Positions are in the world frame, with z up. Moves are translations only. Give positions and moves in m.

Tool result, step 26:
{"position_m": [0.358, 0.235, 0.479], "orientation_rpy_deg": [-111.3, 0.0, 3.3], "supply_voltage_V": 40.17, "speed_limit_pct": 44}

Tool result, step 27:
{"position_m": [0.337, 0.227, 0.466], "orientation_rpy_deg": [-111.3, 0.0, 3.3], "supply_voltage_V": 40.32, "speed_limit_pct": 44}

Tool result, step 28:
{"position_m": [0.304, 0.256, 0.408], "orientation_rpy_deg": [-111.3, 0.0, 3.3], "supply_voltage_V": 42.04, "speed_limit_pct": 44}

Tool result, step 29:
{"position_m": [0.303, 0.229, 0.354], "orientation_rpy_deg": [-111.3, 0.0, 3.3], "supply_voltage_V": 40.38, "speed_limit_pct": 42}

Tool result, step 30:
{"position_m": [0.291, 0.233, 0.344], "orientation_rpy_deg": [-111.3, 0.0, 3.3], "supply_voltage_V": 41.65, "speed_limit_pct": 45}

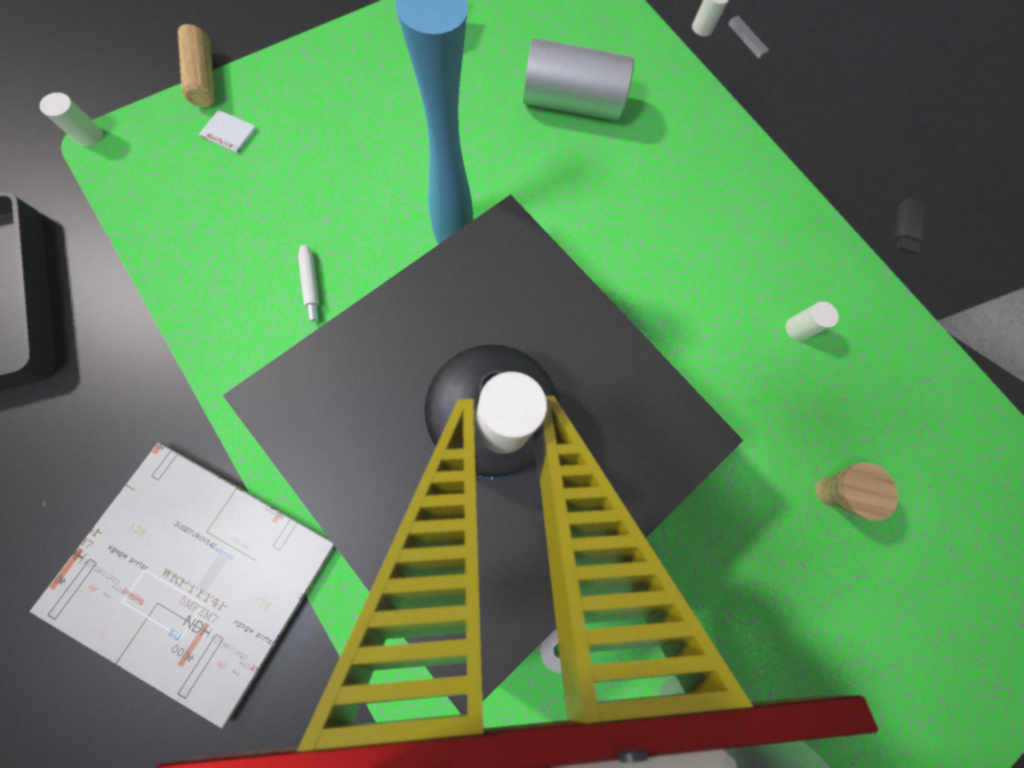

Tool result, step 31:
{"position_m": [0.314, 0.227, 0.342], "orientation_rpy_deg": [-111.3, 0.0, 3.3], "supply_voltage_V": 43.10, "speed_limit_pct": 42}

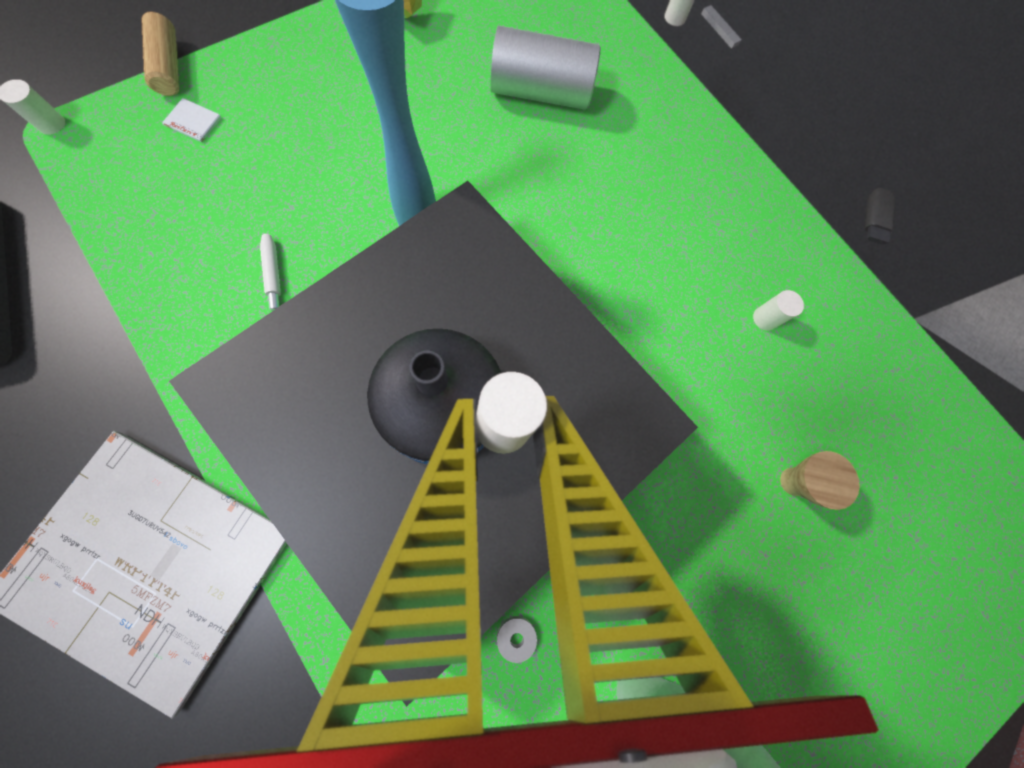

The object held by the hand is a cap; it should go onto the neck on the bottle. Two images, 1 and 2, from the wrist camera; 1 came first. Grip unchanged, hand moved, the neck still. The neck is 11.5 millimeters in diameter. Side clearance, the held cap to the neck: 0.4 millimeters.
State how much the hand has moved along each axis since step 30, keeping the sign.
[0.023, -0.006, -0.002]
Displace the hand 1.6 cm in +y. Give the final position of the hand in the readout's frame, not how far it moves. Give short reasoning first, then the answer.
Now at [0.314, 0.227, 0.342]
Move by [0.000, 0.016, 0.000]
x: 0.314 + 0.000 = 0.314
y: 0.227 + 0.016 = 0.243
z: 0.342 + 0.000 = 0.342
Answer: [0.314, 0.243, 0.342]
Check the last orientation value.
[-111.3, 0.0, 3.3]
